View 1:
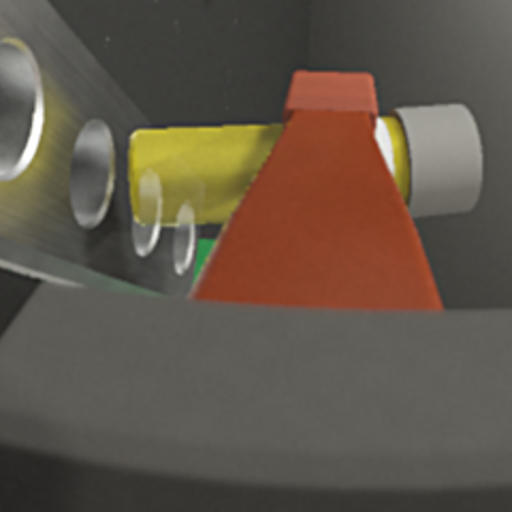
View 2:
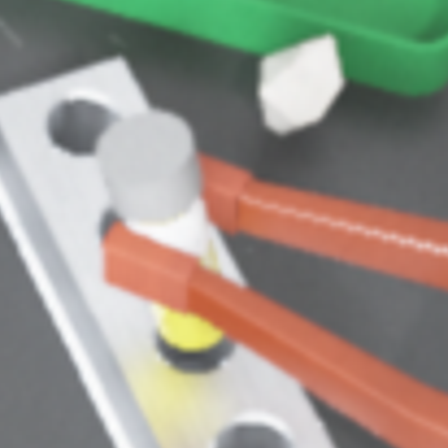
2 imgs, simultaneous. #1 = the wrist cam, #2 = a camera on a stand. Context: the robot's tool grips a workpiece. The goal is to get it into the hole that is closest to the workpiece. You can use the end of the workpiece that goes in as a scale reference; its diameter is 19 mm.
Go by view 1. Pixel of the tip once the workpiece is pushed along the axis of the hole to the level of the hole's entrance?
(93, 173)
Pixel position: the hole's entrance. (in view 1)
(93, 173)
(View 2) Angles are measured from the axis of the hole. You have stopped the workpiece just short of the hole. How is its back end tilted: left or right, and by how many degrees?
Left, 14.5°
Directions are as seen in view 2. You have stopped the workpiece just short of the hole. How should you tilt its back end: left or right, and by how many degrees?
Right, 14.5°
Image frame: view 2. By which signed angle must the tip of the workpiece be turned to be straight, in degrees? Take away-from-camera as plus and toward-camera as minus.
+4.7°
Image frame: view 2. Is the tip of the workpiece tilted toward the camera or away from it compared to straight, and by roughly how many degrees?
Toward the camera, 4.7°
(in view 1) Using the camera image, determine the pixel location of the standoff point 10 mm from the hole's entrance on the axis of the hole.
(139, 178)
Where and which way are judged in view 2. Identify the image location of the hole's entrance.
(194, 337)
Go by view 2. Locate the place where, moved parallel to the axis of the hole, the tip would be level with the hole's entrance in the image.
(194, 338)
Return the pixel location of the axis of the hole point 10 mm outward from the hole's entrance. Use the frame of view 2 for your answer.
(196, 317)
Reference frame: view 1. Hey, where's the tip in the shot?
(134, 178)
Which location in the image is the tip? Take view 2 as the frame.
(196, 320)
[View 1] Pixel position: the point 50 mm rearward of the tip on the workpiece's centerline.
(382, 165)
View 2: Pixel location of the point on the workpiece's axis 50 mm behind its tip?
(158, 195)
